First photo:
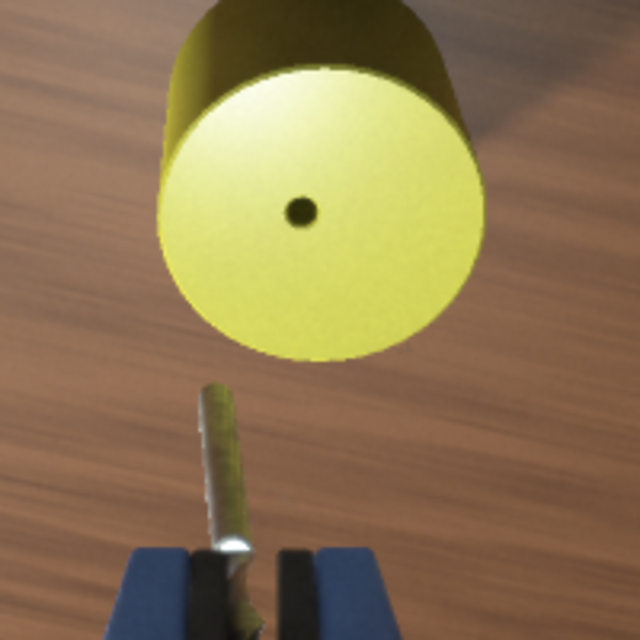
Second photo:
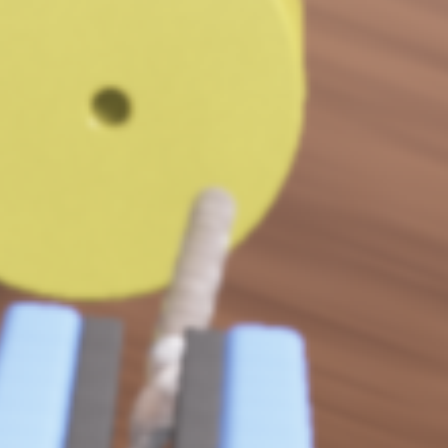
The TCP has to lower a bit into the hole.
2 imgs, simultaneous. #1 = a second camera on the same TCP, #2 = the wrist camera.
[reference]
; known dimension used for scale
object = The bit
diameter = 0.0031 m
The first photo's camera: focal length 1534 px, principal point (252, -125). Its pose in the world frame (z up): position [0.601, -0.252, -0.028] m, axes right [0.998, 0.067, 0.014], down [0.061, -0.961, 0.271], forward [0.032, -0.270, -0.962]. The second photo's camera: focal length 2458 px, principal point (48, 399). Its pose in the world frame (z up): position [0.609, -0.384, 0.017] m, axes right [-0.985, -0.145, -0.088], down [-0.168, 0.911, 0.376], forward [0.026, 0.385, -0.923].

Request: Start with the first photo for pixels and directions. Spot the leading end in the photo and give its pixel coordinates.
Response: (215, 397)
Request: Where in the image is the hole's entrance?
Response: (302, 212)
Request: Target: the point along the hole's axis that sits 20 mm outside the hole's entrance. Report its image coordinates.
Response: (312, 316)
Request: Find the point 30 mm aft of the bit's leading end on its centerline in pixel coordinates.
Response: (240, 612)
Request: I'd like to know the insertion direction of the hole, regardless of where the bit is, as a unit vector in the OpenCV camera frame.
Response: [-0.01, -0.27, 0.96]
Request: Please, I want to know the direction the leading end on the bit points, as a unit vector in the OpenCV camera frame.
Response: [-0.08, -0.16, 0.98]
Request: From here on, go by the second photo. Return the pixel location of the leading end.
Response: (213, 206)
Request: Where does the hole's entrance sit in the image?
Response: (109, 108)
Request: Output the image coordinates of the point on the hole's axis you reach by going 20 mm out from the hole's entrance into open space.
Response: (91, 181)
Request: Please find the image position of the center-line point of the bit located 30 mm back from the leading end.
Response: (159, 413)
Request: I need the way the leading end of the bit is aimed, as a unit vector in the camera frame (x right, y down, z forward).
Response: [0.16, -0.47, 0.87]
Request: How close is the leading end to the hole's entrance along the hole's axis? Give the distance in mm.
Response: 29 mm
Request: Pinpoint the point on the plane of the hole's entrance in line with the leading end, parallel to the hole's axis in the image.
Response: (223, 94)
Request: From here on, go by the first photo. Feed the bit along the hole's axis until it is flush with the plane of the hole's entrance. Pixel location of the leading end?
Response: (218, 231)
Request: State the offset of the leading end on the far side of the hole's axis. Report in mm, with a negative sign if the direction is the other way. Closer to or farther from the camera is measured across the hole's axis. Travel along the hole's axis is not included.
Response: 2
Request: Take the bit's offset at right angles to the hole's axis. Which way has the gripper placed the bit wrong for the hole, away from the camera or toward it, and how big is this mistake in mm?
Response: Away from the camera, 2 mm.
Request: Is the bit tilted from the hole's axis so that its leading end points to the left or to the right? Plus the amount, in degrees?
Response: Left, 4°
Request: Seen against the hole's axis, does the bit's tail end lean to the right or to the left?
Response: Right
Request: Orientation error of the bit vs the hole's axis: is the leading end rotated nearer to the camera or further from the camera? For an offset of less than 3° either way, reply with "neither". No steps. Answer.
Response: Further
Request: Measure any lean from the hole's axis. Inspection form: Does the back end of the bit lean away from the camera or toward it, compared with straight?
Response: The back end leans 7° toward the camera.
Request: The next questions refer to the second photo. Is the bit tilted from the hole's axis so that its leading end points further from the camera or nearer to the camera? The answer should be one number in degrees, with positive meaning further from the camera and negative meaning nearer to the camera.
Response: -7
